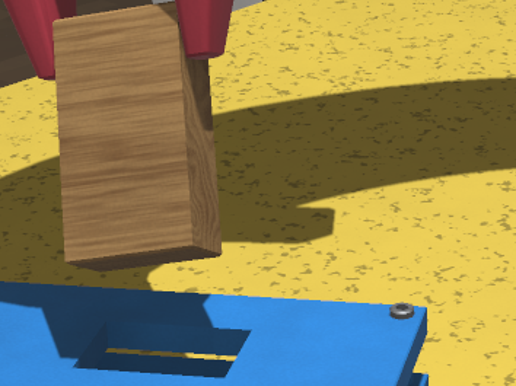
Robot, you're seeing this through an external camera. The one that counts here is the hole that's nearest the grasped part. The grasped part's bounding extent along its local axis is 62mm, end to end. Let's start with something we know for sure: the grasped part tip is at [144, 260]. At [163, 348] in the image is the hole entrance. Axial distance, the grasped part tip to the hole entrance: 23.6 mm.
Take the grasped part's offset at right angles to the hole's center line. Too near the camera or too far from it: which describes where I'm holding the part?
Too far from it.
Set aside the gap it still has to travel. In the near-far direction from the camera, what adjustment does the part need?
Move it nearer the camera.
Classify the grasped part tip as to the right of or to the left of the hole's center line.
left
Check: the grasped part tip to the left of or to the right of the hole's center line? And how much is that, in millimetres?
left, 3.1 mm
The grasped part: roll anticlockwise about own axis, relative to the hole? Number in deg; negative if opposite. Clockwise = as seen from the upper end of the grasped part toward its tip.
-2.5
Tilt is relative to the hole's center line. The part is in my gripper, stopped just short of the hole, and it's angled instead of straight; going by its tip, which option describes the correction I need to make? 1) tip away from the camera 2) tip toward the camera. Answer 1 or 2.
1
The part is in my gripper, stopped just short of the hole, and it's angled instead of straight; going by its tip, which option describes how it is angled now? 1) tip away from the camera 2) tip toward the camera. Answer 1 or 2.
2
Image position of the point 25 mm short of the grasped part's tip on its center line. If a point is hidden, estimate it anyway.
[138, 161]
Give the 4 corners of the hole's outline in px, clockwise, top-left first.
[106, 320], [251, 330], [224, 378], [72, 367]
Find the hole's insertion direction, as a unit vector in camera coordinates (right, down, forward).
[0.03, 0.95, 0.31]
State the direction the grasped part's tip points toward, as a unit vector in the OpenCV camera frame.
[0.09, 0.97, -0.24]
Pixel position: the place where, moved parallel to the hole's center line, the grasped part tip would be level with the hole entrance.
[150, 347]
